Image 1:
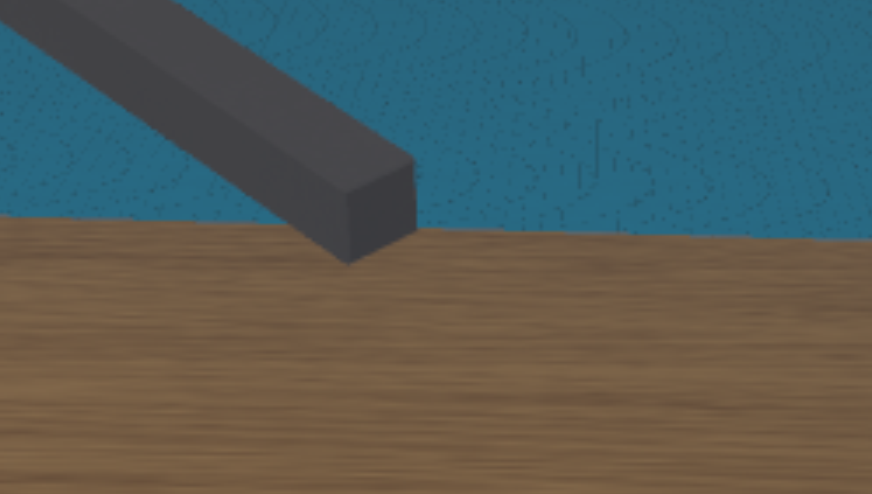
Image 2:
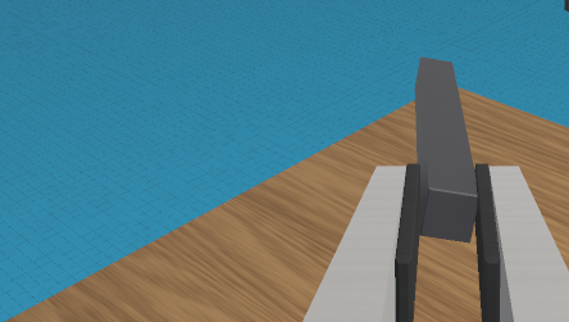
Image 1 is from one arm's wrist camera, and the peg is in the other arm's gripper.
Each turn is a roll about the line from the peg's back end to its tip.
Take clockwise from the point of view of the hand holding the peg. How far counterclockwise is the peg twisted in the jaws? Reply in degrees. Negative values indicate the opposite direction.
-10
